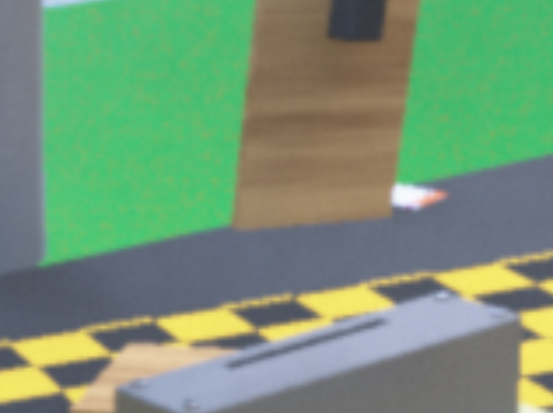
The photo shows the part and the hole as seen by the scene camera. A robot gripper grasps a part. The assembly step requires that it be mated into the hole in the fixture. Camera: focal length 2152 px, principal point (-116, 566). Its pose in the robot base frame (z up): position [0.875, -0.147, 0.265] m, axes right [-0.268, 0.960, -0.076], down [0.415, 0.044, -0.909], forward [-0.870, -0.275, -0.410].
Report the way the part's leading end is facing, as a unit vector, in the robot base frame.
[0.09, -0.11, -0.99]

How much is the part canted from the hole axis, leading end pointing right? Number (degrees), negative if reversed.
-7

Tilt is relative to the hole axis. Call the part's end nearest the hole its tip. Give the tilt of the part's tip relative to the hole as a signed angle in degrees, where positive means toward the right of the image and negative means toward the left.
-7°

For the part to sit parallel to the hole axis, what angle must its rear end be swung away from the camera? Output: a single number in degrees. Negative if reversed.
-5

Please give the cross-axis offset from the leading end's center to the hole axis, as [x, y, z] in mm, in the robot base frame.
[2.1, -1.2, 0.0]

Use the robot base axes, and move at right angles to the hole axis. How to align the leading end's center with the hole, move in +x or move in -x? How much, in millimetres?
Can't tell exactly from this view: somewhere between 5.0 mm -x and 9.0 mm +x. I'd look again from closer, or from another side.

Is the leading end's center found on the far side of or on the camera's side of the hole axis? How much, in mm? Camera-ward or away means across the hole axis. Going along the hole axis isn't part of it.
Can't tell exactly from this view: somewhere between 6.0 mm to the camera's side and 8.0 mm to the far side. A closer look or another angle would help.

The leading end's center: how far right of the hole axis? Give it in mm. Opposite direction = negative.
+1.4

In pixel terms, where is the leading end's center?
(312, 222)

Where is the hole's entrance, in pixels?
(307, 342)

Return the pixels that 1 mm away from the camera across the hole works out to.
1.0

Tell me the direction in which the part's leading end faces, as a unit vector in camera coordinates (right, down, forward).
[-0.05, 0.93, 0.35]

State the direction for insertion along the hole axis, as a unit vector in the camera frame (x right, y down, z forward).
[0.08, 0.91, 0.41]

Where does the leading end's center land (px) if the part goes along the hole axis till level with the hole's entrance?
(311, 340)
